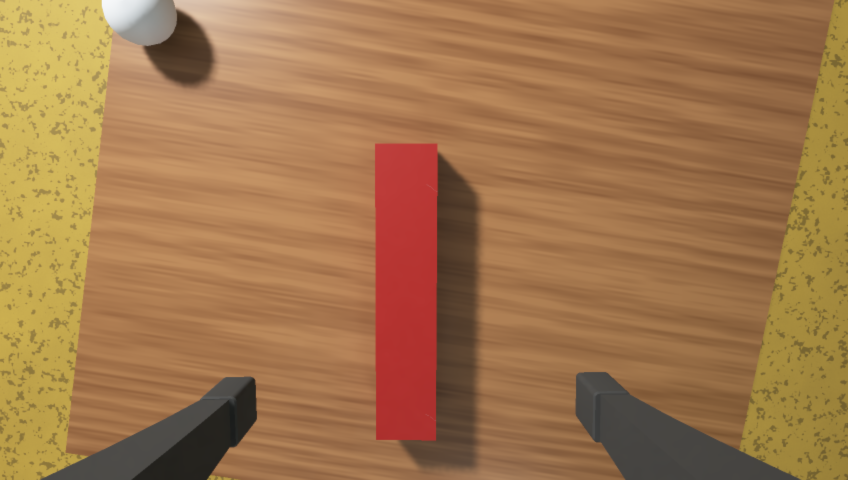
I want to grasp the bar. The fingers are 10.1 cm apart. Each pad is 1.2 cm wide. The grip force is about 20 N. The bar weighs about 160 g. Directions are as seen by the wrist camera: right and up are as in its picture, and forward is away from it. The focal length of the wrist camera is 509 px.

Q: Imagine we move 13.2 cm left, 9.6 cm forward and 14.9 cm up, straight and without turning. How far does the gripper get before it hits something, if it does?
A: All the way

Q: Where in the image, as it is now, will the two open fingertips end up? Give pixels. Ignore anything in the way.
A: [58, 45] and [257, 42]

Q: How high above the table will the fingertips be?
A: 5.2 cm
